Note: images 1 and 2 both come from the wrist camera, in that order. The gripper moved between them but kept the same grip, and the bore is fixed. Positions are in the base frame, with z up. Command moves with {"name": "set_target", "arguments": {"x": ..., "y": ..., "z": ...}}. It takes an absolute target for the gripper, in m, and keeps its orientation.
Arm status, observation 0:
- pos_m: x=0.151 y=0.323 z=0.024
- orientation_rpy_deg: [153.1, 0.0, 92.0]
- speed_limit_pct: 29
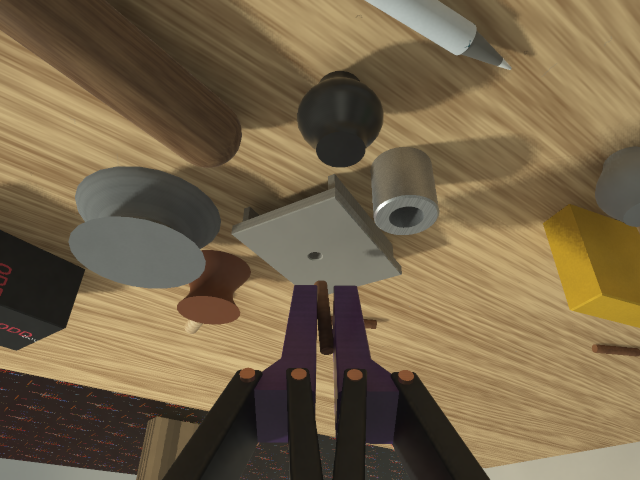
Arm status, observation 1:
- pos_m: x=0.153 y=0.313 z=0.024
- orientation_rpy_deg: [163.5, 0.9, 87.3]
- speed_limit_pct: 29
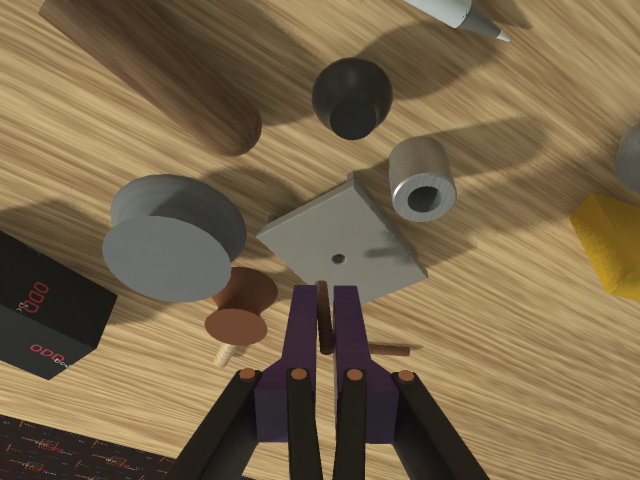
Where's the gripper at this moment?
x=0.153 y=0.313 z=0.024
